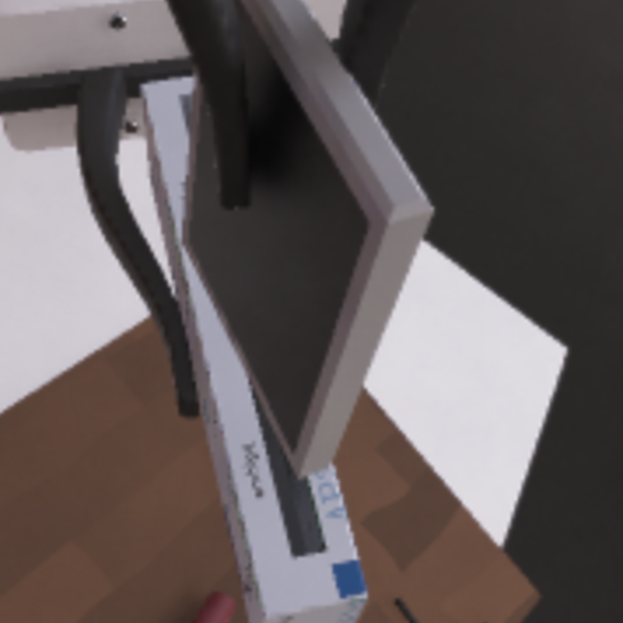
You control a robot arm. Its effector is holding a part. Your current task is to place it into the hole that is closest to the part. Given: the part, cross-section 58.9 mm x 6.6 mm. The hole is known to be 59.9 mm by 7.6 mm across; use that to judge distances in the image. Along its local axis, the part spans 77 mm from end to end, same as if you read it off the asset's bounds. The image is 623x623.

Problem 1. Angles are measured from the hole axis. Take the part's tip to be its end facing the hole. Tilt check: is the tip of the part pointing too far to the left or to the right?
left
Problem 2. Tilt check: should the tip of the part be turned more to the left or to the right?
right
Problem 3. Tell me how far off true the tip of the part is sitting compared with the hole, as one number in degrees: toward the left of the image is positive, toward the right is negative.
4°
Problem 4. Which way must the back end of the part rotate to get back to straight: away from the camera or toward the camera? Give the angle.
Toward the camera, 5°
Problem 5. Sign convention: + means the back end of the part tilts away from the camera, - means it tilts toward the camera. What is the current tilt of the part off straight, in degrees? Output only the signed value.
+5
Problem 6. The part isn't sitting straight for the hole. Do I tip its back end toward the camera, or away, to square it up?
Toward
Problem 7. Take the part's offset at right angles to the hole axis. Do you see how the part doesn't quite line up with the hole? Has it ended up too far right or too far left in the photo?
It's ended up too far left.
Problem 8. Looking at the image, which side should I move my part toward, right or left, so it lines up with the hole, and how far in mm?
Right, 7 mm
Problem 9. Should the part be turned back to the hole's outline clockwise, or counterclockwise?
clockwise
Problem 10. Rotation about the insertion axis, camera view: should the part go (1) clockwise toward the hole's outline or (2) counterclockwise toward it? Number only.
1
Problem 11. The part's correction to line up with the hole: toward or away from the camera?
Toward
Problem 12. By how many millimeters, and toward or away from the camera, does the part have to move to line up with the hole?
5 mm toward the camera.
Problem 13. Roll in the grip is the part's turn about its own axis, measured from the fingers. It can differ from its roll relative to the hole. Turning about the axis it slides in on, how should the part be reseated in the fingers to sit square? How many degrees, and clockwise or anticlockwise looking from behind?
22 degrees clockwise
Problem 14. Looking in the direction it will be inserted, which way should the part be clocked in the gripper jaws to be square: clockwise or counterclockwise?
Clockwise
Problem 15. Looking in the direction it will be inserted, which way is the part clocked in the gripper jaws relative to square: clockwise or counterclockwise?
Counterclockwise
